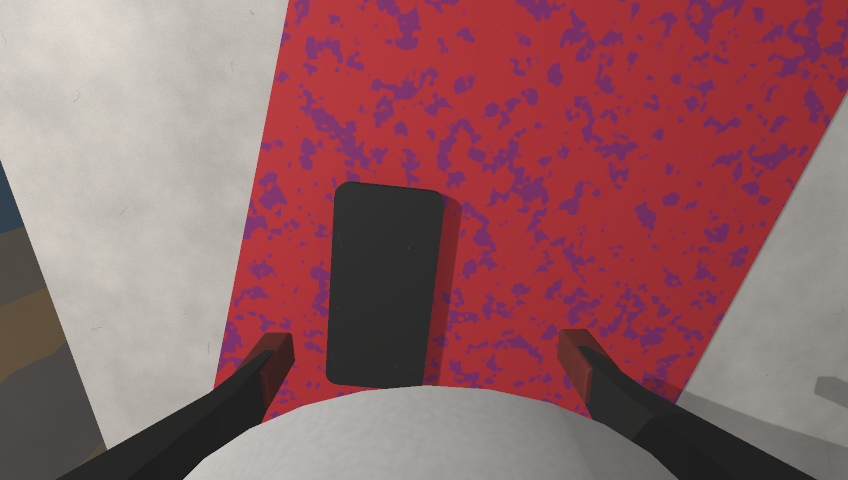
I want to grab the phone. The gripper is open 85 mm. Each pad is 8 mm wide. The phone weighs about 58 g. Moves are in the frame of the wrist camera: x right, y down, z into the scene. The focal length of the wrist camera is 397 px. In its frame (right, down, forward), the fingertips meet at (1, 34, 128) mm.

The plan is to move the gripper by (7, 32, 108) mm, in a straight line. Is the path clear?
Yes

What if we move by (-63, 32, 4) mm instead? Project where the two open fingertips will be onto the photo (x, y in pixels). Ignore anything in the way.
(108, 439) and (365, 436)

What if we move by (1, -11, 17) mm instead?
(313, 304) and (546, 301)
